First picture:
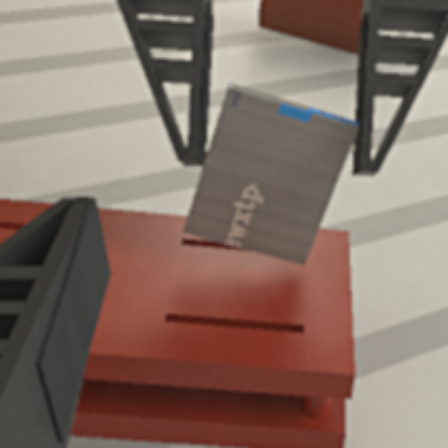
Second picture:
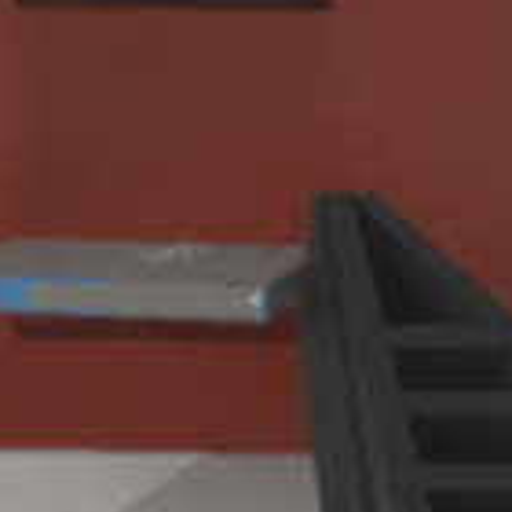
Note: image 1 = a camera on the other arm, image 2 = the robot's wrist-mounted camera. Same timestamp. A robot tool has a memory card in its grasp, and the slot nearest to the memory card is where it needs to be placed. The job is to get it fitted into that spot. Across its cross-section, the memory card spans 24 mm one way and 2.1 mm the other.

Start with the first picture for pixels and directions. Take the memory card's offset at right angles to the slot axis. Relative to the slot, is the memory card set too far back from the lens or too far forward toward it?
Too far forward toward the lens, 5.9 mm.
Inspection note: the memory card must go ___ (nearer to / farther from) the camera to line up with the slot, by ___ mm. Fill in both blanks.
Farther from, 5.9 mm
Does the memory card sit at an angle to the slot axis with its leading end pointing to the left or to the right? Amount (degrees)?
12 deg left
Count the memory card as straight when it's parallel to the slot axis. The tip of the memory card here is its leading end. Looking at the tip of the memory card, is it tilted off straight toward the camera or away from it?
Away
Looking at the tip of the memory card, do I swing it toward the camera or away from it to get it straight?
Toward
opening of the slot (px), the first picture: (244, 247)
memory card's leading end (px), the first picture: (244, 246)
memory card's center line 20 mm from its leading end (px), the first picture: (275, 160)
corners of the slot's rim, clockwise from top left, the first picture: (182, 238), (306, 249), (306, 256), (180, 245)
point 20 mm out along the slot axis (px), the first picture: (252, 156)
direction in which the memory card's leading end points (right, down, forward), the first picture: [-0.34, 0.79, 0.51]
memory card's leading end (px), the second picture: (171, 257)
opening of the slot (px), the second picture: (171, 324)
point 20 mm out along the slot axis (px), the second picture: (175, 377)
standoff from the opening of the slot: 3.7 mm
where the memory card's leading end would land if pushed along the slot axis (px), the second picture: (170, 250)
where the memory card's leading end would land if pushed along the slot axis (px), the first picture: (243, 263)
